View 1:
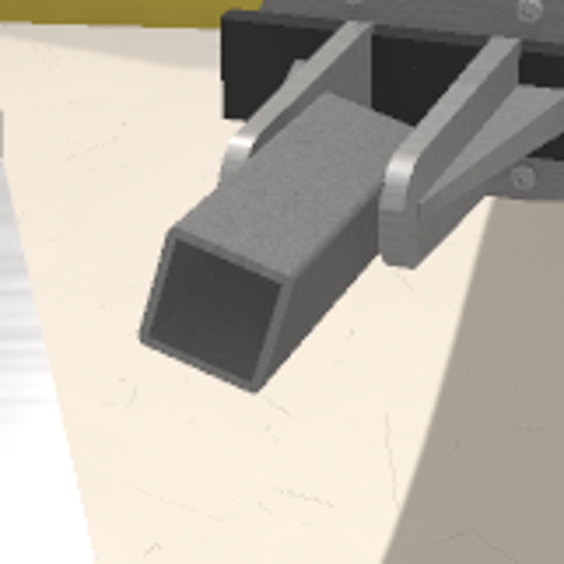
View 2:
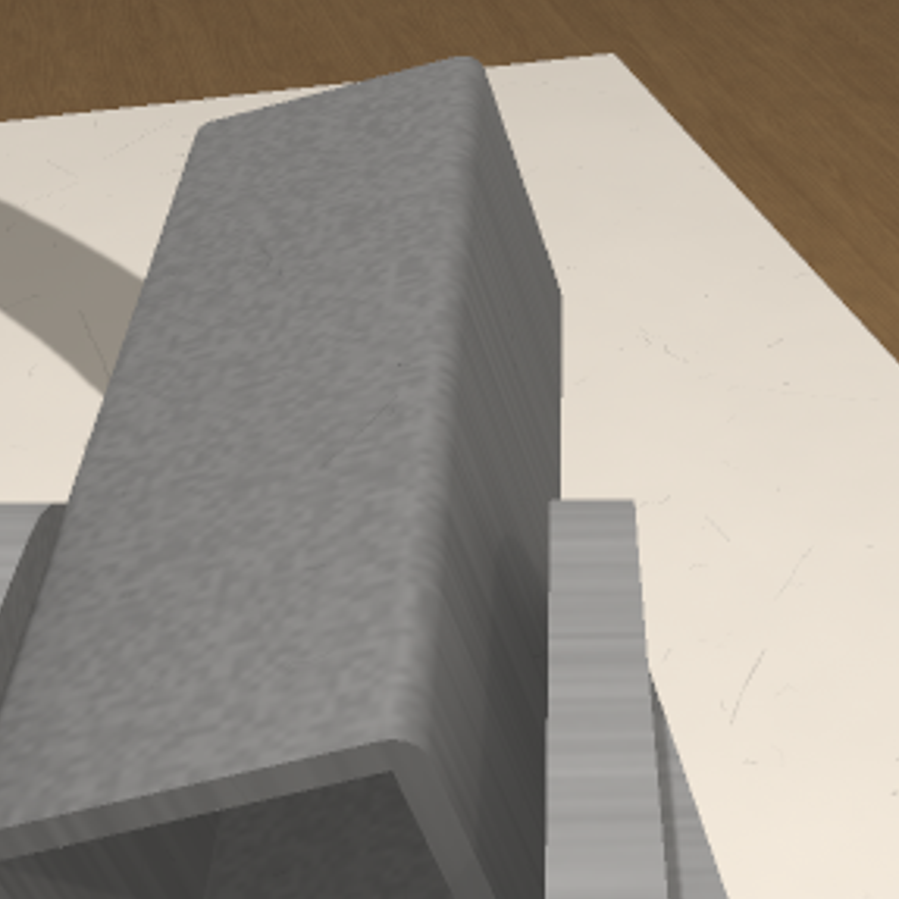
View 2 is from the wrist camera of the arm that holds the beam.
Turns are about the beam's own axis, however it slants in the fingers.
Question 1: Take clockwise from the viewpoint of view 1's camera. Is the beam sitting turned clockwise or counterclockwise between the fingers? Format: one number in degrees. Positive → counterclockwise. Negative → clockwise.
-16
